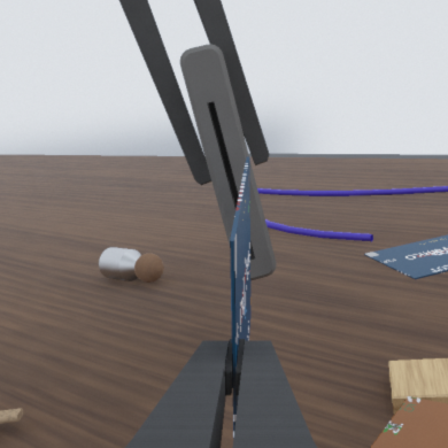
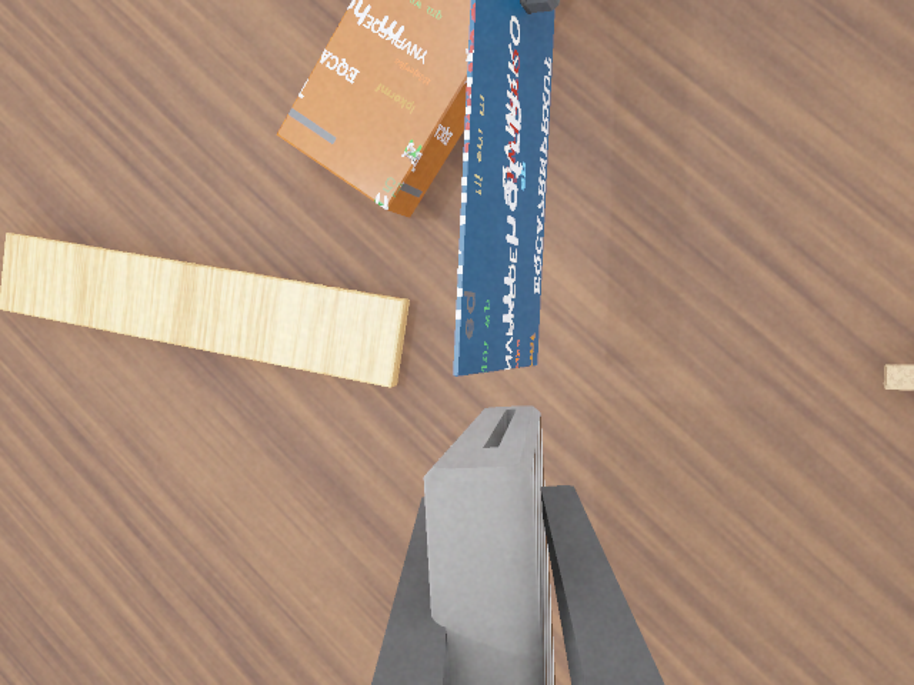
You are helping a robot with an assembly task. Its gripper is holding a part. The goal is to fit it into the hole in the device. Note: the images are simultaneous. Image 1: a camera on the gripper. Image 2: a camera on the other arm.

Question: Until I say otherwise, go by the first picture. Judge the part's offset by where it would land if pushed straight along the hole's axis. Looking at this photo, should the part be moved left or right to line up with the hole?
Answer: It should be moved left.

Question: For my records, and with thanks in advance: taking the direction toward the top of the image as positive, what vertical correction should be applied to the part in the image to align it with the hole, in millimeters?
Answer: +16.4 mm

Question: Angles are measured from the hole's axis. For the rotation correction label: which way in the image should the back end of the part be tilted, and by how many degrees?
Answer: Right, 6°

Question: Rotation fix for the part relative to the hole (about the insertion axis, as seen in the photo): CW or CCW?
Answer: CCW

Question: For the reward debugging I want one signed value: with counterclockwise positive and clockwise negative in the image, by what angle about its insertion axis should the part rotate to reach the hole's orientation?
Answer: 14°

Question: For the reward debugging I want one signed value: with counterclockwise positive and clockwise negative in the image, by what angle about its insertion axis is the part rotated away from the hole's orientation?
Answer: -14°
